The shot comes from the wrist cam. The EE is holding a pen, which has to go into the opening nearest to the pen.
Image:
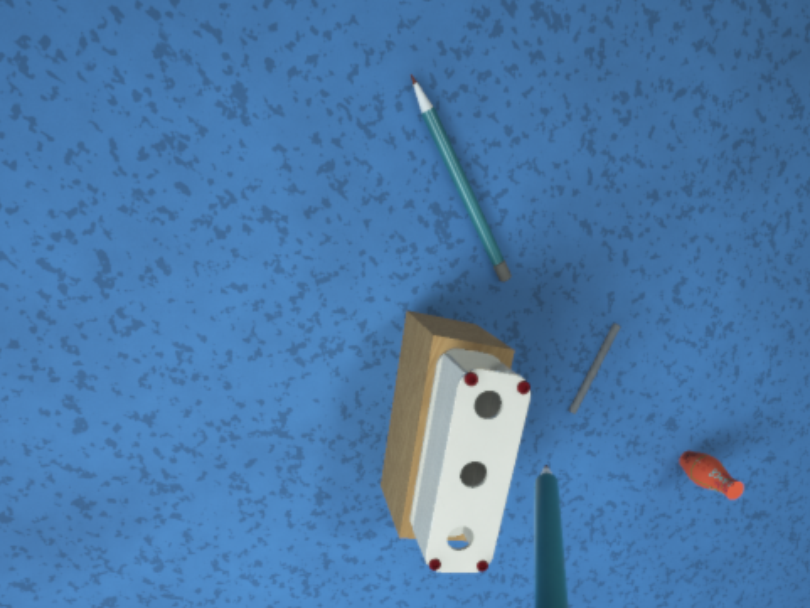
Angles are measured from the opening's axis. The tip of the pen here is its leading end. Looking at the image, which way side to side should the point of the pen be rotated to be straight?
Left
